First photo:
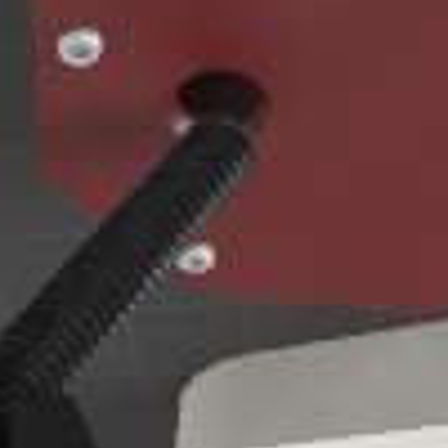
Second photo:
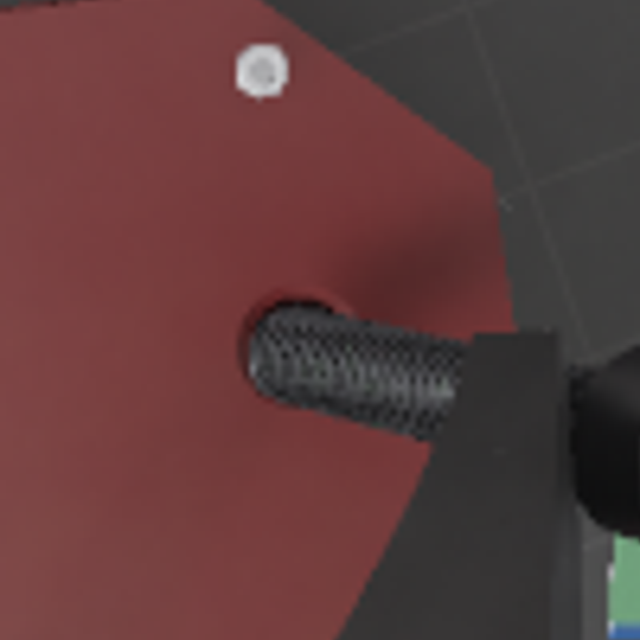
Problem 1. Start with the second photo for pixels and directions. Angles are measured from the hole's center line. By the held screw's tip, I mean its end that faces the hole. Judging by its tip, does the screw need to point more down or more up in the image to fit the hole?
up
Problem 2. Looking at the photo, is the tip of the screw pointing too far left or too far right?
It's pointing too far left.
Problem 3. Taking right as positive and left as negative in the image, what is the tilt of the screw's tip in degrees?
-27°
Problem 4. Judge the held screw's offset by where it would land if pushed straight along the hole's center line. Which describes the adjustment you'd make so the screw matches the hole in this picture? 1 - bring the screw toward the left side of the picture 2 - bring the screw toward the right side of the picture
2
